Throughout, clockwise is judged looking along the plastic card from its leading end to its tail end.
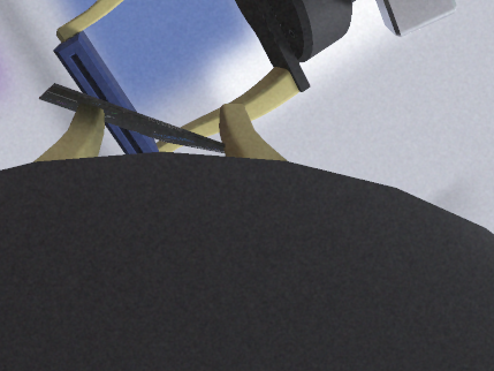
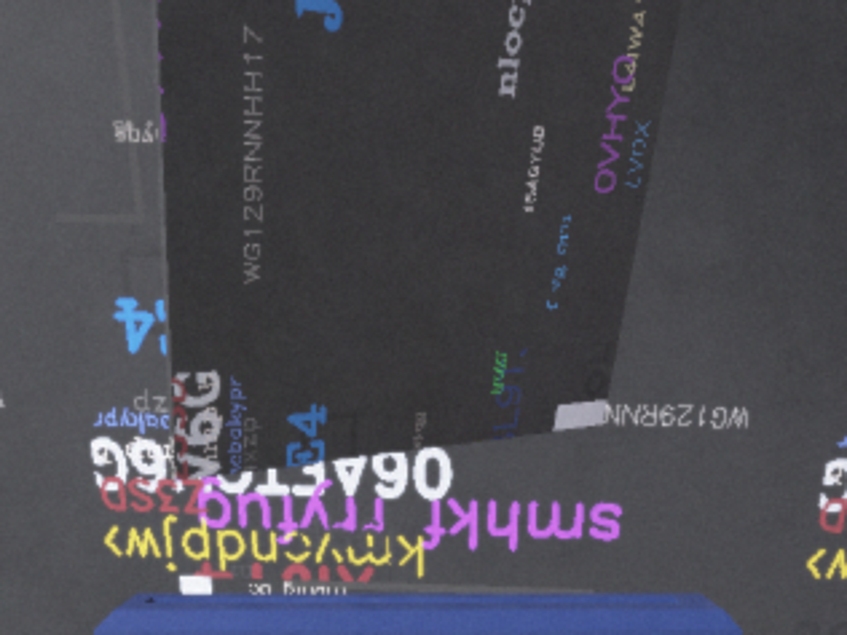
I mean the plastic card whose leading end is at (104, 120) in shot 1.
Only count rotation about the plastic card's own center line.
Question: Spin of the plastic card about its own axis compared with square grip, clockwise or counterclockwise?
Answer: Counterclockwise
